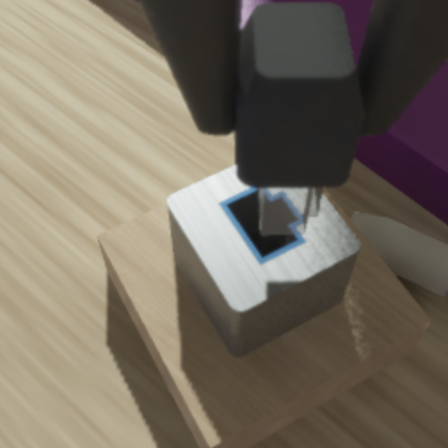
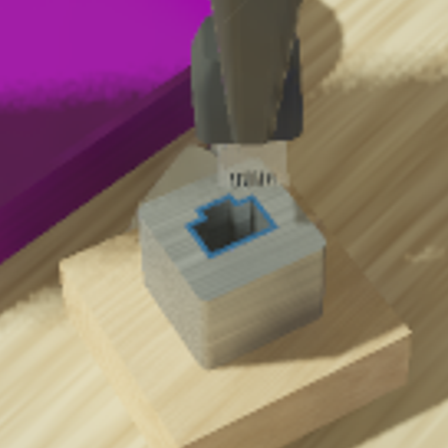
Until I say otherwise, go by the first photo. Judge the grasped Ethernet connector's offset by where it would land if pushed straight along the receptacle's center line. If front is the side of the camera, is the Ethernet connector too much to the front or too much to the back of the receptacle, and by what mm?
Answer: Too much to the front, 4 mm.
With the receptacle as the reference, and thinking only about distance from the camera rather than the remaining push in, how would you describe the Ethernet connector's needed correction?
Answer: Further from the camera
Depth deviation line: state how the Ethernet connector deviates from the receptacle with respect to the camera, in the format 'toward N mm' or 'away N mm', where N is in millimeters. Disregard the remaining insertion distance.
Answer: toward 4 mm
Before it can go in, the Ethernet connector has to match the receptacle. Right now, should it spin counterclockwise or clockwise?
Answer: counterclockwise
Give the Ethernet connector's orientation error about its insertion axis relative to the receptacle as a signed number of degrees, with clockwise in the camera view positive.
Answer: 28.7°
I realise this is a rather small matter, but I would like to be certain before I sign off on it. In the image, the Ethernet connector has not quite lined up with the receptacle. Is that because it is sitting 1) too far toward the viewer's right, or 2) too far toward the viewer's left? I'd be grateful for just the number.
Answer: 1
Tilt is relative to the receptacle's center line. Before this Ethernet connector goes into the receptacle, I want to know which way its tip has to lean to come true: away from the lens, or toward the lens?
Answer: Away from the lens
